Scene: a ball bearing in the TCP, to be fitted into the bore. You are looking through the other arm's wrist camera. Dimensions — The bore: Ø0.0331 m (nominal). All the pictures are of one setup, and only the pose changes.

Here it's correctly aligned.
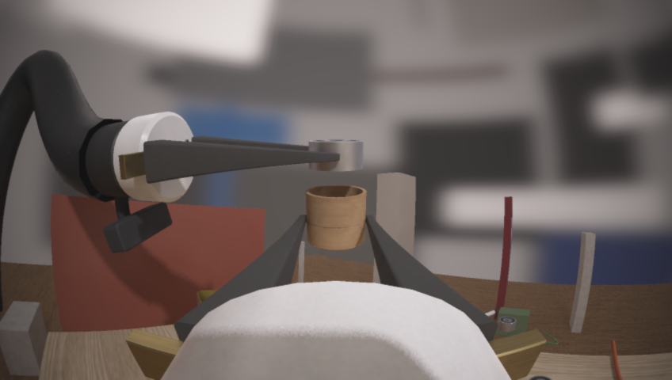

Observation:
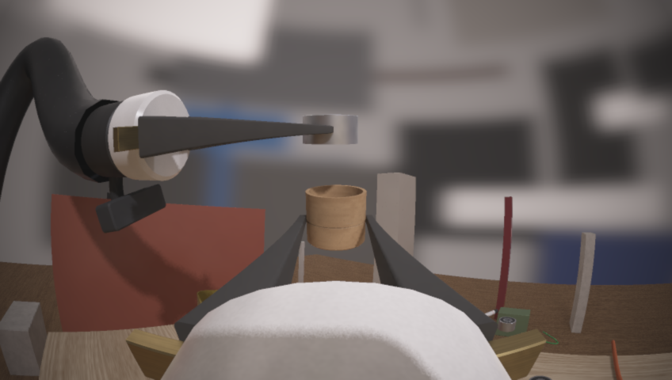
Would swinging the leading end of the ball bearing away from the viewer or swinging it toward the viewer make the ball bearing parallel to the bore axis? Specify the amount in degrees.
0°
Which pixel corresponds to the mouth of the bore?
(336, 190)
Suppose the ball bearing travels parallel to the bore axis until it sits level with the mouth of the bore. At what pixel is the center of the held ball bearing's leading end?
(330, 191)
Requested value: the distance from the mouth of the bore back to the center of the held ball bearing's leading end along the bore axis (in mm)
29.0 mm

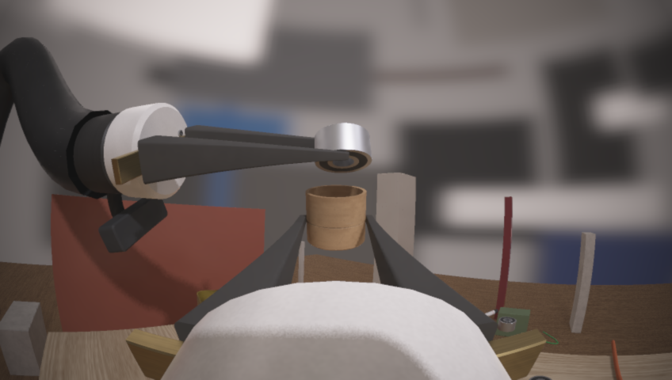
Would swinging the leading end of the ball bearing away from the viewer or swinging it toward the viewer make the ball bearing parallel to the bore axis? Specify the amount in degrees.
Away, 31°
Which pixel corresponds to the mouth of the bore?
(336, 190)
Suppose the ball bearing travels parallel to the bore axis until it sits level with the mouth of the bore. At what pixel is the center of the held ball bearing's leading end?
(343, 194)
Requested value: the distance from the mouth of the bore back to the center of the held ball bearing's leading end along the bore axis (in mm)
18.5 mm

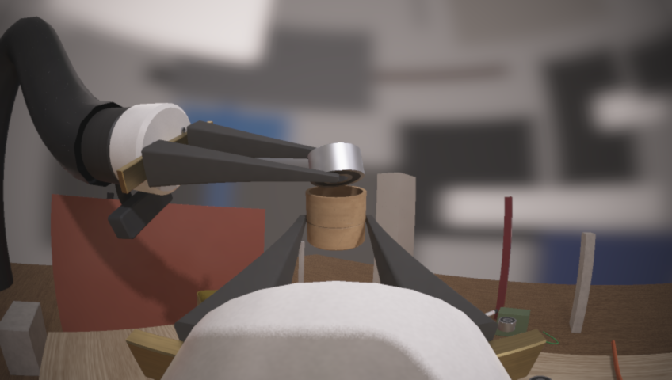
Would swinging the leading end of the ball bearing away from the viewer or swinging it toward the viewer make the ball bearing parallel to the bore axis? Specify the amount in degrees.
Away, 28°
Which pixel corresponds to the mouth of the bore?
(336, 190)
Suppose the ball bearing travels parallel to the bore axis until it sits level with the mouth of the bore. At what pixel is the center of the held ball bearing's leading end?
(337, 192)
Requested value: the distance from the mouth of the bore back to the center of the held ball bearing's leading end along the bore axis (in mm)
7.8 mm

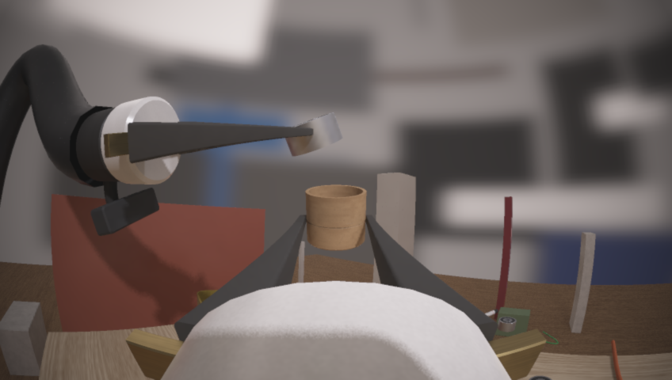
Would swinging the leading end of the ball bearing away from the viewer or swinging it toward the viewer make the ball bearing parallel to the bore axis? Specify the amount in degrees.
Toward, 4°
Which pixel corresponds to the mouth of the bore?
(336, 190)
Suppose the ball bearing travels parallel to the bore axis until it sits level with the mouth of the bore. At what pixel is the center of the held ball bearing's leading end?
(317, 190)
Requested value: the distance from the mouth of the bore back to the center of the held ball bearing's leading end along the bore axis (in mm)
27.0 mm

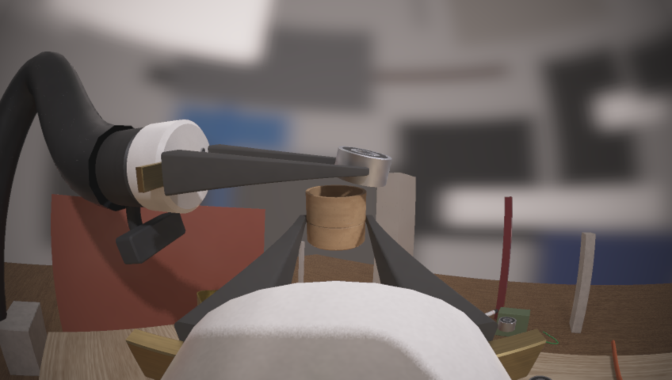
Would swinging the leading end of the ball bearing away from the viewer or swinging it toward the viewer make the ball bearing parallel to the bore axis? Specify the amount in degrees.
Toward, 3°
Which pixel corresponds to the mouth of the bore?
(336, 190)
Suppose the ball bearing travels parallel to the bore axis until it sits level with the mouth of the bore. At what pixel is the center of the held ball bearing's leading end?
(359, 191)
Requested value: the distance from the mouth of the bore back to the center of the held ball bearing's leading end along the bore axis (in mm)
8.0 mm
